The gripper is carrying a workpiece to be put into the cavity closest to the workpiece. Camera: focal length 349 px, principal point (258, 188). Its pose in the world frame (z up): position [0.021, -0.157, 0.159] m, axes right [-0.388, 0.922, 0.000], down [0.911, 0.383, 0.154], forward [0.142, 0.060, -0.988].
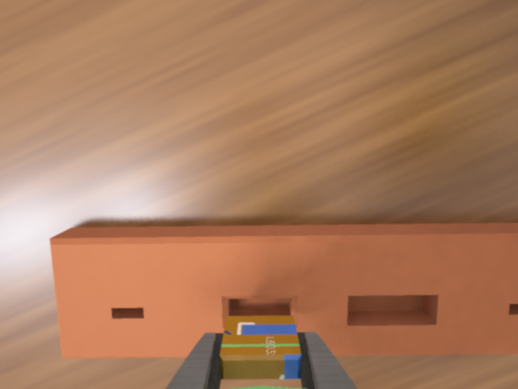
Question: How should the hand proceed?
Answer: It's lined up and straight, so slide it straight in.
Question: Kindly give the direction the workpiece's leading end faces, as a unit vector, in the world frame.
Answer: [0.00, 0.00, -1.00]
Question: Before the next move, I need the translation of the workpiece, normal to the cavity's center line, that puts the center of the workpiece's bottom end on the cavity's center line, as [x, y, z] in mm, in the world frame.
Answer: [0.2, 0.1, 0.0]
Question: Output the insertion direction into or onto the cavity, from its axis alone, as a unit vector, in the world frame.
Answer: [0.00, 0.00, -1.00]
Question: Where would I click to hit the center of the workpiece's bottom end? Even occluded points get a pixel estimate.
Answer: (260, 324)
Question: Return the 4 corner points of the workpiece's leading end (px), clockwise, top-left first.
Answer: (229, 317), (290, 316), (290, 331), (230, 332)
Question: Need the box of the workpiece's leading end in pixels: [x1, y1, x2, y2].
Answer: [229, 316, 290, 332]
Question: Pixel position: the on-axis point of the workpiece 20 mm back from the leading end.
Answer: (260, 365)
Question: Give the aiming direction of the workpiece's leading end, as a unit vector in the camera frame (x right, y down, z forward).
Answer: [0.00, -0.15, 0.99]
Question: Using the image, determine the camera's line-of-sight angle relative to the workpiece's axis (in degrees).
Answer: 30°
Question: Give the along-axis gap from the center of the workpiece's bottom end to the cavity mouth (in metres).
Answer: 0.009 m
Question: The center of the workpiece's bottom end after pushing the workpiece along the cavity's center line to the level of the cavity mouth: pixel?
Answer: (260, 311)
